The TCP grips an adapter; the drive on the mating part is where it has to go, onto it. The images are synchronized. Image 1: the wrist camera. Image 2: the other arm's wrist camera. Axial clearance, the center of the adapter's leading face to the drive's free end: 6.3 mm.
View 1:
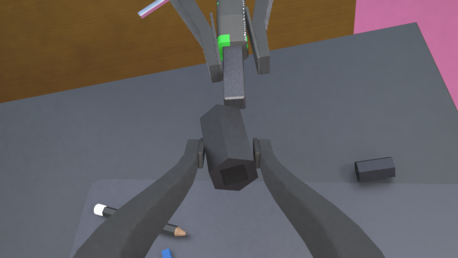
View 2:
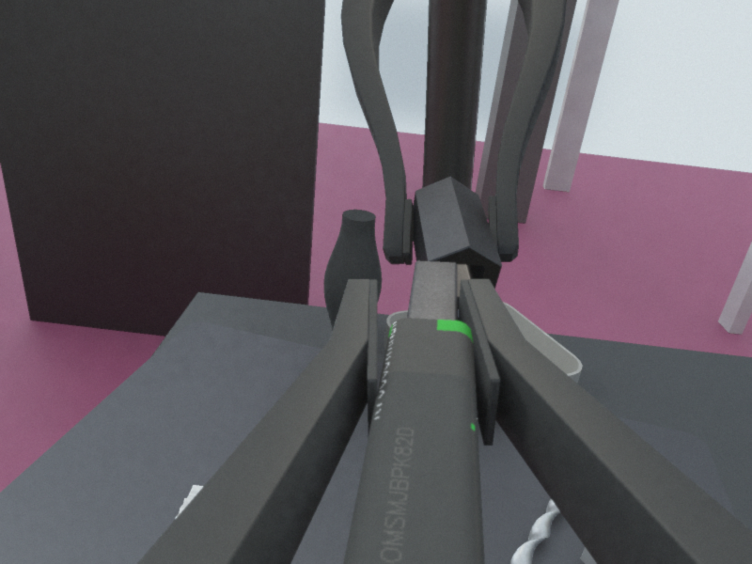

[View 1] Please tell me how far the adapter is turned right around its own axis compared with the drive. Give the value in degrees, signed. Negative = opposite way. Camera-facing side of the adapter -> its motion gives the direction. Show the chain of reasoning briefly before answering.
Across its leading end, its midline runs from [202, 126] to [241, 115]
Matched to the drive, that would run from [202, 124] to [241, 117]
So it's rolled about 6° left
So: -6

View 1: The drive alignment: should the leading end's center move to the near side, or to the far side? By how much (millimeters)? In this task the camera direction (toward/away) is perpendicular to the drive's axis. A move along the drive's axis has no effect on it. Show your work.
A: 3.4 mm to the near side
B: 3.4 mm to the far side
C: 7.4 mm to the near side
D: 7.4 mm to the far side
View 1: leading end at [222, 120], drive at [234, 104]
View 2: leading end at [461, 280], drive at [435, 279]
Let g be the gap along the axis, d the offset away from view 1's camera, and s the offset to the right in view 1
s ≈ -6.0 mm
In view 1 it looks 7.0 mm out along the axis: 0.81 g + 0.58 d + 0.01 s = 7.0
In view 2 it looks 0.1 mm out along the axis: 0.43 g - 0.9 d - 0.08 s = 0.1
Solving: g = 6.3 mm, d = 3.4 mm
So: A

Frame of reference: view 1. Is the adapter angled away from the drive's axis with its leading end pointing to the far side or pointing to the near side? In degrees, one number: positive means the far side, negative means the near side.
15
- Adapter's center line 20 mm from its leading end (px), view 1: [229, 152]
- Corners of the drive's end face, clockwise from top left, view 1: [225, 99], [243, 98], [244, 109], [226, 110]
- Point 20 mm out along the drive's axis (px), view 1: [236, 143]
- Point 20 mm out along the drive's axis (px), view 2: [437, 246]
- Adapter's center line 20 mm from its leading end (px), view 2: [449, 233]
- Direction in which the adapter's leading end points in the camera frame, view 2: [0.04, 0.64, -0.77]
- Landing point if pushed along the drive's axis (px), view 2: [461, 292]
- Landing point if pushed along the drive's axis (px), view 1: [221, 109]

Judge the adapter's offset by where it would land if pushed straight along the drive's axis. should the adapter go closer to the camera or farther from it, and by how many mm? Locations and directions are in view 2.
closer to the camera, 3.2 mm

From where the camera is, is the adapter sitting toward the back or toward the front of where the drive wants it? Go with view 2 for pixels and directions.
back

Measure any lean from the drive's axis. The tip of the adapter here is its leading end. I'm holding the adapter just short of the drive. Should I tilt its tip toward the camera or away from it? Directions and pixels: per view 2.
Toward the camera.

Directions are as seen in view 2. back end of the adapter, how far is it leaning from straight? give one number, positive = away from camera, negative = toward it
-15°
